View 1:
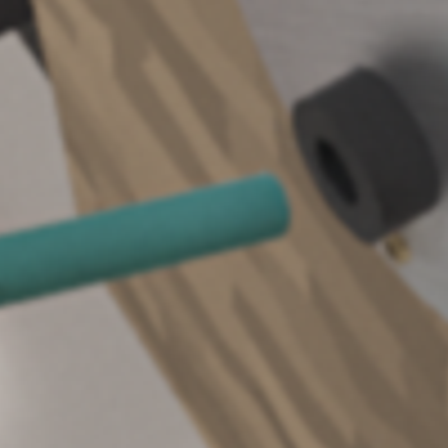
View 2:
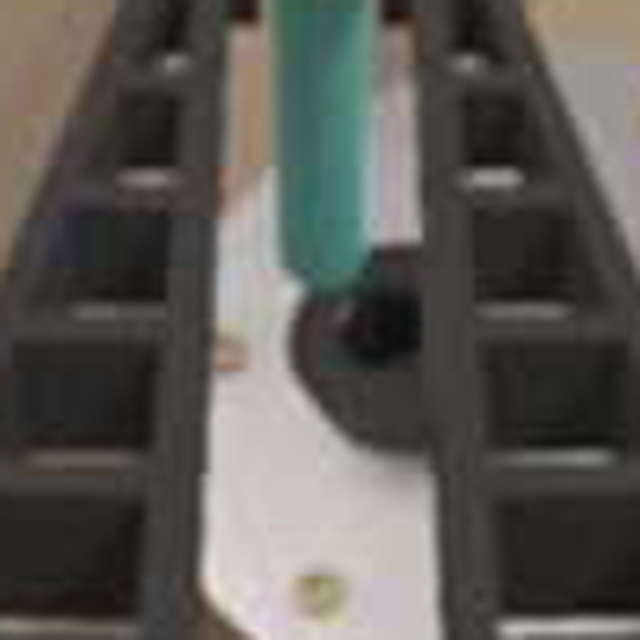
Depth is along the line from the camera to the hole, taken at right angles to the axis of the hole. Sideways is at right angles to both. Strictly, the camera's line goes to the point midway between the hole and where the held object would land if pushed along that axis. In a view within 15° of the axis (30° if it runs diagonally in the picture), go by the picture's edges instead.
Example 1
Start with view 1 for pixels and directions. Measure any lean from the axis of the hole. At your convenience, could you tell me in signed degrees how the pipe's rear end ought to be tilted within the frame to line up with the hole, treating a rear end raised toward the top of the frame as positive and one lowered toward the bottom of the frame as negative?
-13.6°
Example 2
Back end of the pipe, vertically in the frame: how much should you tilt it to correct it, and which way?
13.6°, down
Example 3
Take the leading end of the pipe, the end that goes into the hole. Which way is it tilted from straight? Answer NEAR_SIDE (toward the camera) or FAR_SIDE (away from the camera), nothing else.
FAR_SIDE
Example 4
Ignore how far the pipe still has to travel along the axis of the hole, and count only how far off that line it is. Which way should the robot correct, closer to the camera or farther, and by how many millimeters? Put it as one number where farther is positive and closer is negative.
-6.7 mm
